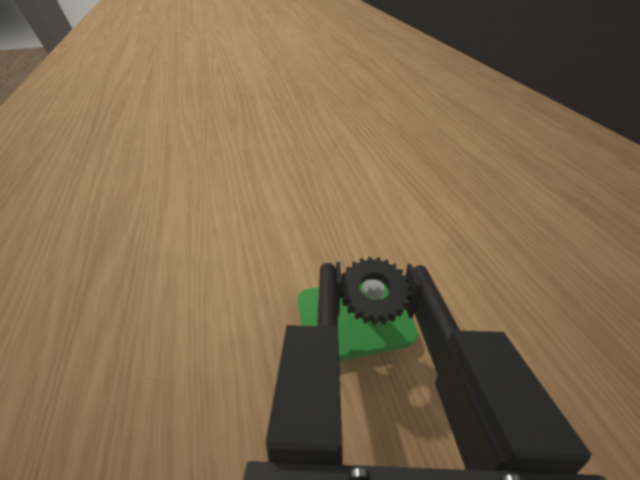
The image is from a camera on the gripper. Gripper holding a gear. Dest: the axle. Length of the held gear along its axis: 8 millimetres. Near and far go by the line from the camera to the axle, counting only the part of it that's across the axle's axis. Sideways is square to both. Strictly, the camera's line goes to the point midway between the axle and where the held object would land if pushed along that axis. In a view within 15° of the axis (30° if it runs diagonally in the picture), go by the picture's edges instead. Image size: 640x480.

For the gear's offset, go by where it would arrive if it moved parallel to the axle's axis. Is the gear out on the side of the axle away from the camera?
No

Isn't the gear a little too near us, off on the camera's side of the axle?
Yes

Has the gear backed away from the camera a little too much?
No
